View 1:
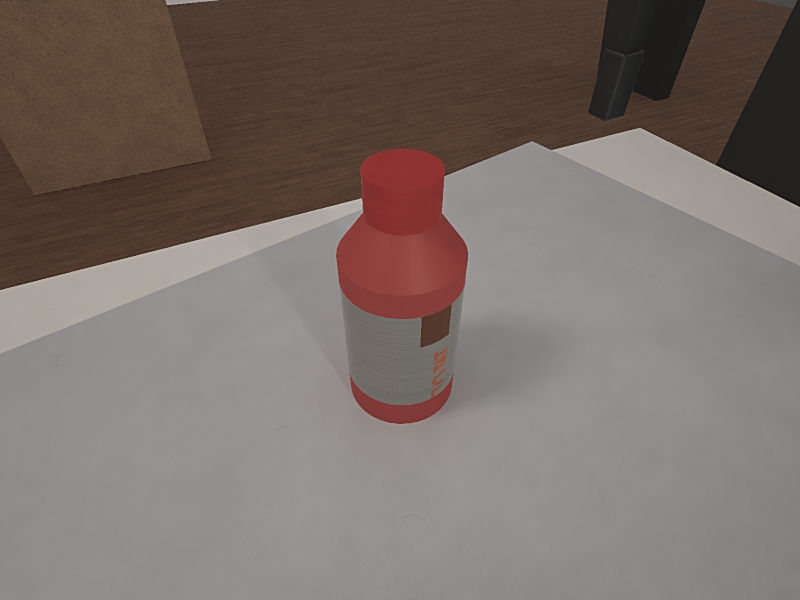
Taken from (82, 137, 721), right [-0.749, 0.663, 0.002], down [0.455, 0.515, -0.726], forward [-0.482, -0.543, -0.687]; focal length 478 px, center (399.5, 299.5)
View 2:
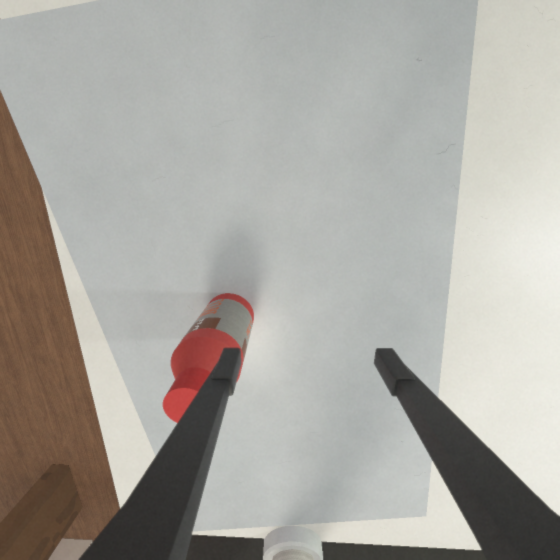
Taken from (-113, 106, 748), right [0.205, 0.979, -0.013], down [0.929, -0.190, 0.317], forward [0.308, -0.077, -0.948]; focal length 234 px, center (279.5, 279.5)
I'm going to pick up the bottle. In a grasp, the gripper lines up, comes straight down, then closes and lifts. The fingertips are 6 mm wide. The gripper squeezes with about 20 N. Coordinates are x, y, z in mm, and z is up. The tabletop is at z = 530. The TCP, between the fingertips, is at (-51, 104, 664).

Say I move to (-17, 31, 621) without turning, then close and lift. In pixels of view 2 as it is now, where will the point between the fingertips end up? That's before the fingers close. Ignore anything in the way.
(201, 375)

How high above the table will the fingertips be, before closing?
91 mm

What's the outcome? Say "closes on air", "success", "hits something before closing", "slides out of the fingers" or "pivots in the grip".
success
